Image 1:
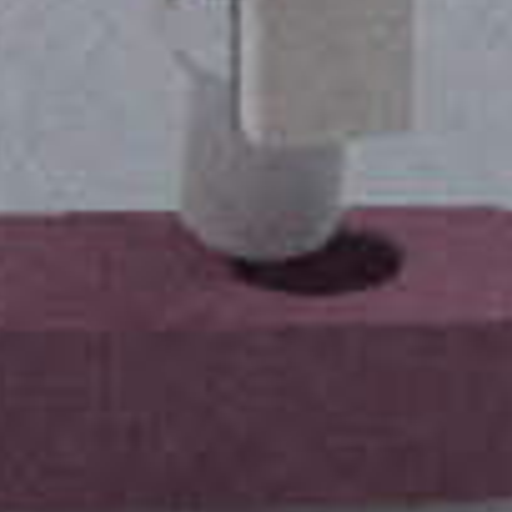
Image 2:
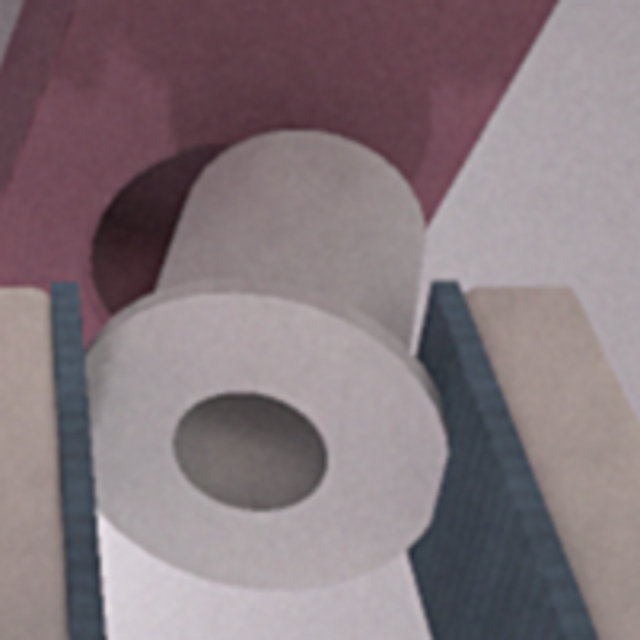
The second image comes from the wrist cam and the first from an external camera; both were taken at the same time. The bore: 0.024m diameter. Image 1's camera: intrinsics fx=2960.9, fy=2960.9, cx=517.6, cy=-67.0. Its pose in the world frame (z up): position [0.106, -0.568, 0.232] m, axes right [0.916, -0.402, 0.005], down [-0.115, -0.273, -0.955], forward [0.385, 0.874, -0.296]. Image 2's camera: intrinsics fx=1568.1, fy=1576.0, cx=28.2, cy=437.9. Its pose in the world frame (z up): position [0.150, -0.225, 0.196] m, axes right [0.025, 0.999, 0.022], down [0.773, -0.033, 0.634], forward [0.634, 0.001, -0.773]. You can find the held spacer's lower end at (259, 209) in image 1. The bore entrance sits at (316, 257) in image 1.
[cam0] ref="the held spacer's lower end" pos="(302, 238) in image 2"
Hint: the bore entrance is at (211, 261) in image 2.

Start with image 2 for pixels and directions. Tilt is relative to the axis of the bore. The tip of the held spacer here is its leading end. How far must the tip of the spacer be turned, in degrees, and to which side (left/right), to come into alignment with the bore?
16.2 degrees, left
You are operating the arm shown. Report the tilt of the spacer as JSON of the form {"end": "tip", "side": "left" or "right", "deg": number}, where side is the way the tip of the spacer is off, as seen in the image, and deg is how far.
{"end": "tip", "side": "right", "deg": 16.2}
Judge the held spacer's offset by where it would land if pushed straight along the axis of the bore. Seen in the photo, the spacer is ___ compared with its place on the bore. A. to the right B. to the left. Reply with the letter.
A
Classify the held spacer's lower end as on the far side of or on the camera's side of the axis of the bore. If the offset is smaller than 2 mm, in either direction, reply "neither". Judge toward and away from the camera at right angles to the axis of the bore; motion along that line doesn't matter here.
Camera's side
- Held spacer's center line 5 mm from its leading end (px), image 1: (262, 180)
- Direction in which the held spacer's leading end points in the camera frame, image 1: [-0.14, 0.84, 0.52]
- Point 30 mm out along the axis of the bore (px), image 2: (252, 458)
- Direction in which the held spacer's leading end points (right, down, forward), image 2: [0.26, -0.64, 0.73]
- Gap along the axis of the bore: 5 mm
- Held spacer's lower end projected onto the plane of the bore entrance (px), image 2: (293, 208)
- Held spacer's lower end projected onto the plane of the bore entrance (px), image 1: (259, 244)
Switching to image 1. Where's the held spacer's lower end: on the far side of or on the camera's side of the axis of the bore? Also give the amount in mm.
Far side, 5 mm
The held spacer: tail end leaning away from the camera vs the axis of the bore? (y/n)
No
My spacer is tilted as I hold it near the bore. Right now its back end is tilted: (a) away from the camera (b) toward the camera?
b
